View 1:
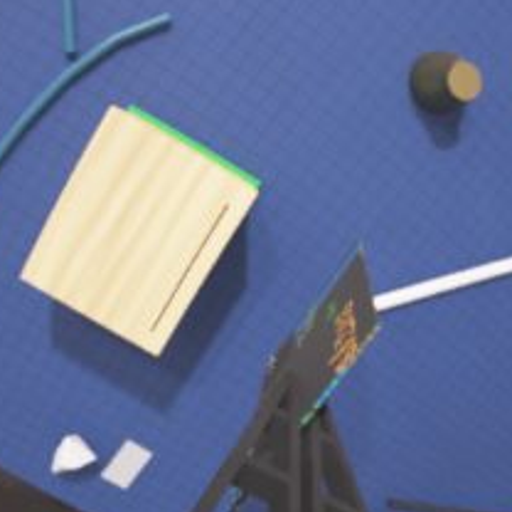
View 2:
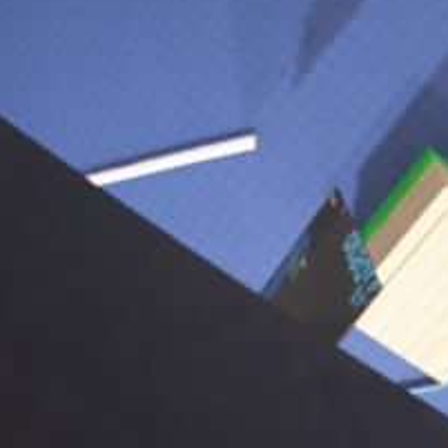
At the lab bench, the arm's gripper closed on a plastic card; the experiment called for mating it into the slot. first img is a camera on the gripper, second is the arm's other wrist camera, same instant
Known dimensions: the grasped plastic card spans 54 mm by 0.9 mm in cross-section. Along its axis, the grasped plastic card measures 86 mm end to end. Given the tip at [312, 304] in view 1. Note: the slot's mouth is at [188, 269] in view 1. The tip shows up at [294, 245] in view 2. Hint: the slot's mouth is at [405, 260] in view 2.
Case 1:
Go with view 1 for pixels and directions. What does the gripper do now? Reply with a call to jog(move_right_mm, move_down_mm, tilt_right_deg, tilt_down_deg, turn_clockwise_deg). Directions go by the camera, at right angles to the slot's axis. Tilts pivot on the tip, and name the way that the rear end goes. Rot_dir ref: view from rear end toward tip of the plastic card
jog(-42.2, -9.4, 11, -2, 0)
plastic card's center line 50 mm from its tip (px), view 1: [305, 361]
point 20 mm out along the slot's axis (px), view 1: [184, 282]
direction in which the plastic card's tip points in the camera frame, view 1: [0.11, -0.39, 0.92]
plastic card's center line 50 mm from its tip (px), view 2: [300, 307]
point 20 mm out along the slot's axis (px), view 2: [407, 282]
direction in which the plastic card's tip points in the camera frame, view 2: [-0.05, -0.38, 0.92]
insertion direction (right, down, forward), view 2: [0.13, -0.41, 0.90]
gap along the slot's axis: 15.2 mm
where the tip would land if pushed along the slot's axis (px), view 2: [300, 230]
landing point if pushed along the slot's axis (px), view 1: [306, 293]
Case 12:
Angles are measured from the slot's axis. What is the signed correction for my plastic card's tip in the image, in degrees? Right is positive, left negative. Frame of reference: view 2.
10°
